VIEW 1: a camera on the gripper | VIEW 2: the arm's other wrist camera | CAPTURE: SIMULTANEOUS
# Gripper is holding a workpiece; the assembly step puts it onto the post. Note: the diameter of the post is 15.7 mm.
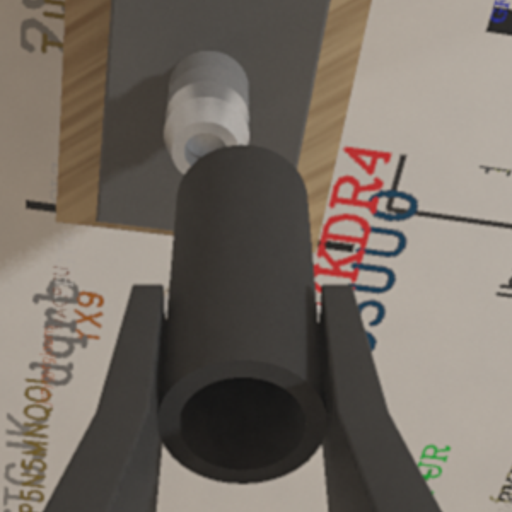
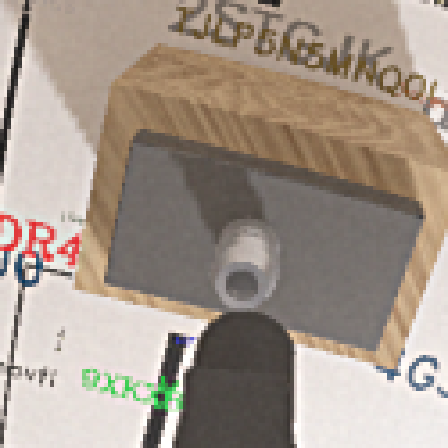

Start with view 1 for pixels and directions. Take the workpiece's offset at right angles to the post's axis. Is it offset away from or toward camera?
Toward

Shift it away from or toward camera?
Away

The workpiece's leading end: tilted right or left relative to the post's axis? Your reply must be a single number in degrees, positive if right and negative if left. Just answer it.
0

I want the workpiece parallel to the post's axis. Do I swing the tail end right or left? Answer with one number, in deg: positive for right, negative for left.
0
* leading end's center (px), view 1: (242, 202)
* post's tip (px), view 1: (205, 152)
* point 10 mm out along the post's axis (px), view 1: (204, 181)
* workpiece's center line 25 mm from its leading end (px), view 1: (242, 293)
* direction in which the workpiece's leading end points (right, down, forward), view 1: [0.00, -0.64, 0.77]
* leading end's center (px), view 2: (245, 356)
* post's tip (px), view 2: (241, 285)
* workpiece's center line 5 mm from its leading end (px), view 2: (244, 367)
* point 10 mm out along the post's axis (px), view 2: (239, 303)
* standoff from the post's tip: 0.022 m
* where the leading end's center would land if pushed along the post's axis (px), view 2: (251, 312)
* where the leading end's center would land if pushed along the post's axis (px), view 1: (242, 138)

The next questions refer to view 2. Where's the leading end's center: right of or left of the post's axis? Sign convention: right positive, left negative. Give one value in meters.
+0.003

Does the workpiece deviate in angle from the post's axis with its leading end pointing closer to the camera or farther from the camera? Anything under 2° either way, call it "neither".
neither
